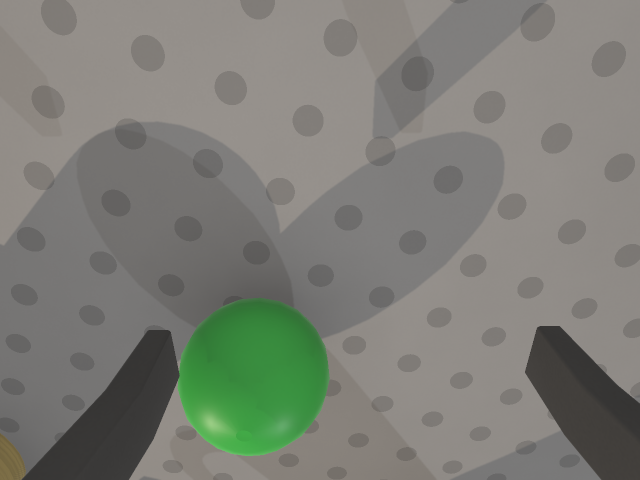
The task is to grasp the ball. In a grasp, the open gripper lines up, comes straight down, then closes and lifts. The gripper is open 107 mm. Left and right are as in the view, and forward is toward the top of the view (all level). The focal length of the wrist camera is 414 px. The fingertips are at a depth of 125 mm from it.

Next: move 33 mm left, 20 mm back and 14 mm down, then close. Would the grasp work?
Yes

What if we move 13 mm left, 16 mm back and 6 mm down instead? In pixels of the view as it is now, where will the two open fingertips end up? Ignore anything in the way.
(148, 380) and (472, 377)

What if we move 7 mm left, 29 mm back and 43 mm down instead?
(200, 338) and (452, 335)
